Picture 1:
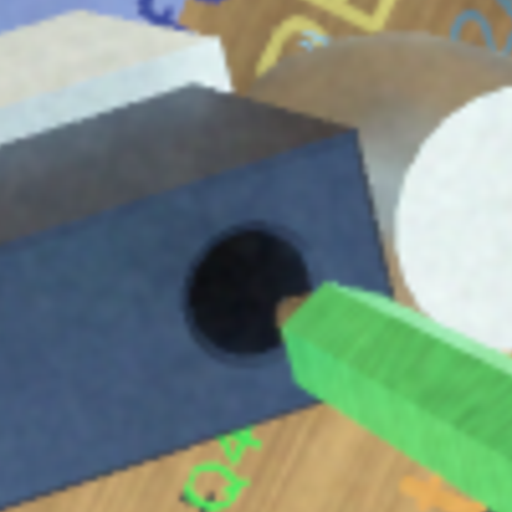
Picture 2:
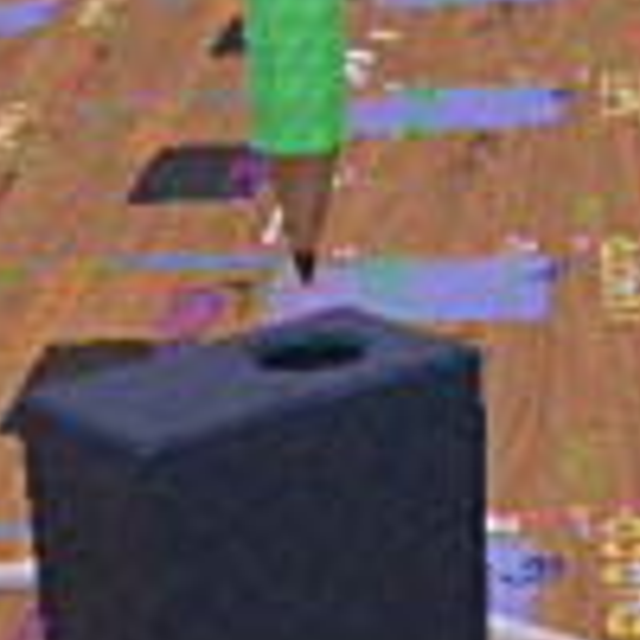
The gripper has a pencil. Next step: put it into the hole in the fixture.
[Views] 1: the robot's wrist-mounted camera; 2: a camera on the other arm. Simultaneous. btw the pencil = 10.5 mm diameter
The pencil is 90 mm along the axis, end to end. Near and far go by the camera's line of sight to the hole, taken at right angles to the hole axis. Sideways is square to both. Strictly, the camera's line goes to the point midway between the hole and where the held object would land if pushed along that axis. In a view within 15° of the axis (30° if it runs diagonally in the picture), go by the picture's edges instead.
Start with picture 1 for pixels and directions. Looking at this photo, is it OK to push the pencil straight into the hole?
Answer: Yes. It's lined up and straight, so push it straight in.
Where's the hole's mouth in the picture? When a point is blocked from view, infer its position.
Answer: x=254, y=295
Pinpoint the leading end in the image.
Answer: x=280, y=307
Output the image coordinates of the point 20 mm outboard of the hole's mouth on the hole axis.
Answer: x=323, y=336
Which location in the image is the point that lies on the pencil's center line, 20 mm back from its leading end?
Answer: x=357, y=350
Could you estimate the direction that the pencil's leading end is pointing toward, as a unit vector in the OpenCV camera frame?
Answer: [-0.19, -0.26, 0.95]
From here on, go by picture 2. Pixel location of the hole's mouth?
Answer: x=309, y=350
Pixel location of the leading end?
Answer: x=306, y=282
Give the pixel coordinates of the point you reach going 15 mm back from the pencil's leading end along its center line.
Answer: x=299, y=144
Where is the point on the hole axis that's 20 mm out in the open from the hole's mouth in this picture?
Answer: x=299, y=169
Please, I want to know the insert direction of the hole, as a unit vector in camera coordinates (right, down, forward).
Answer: [0.09, 0.86, 0.50]
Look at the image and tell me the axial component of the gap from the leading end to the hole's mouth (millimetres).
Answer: 7.6
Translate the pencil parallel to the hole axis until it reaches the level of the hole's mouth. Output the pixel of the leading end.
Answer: x=310, y=349
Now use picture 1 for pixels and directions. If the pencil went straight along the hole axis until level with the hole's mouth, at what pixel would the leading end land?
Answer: x=255, y=293
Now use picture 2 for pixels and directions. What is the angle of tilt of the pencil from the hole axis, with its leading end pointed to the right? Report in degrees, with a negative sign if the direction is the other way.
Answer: 0
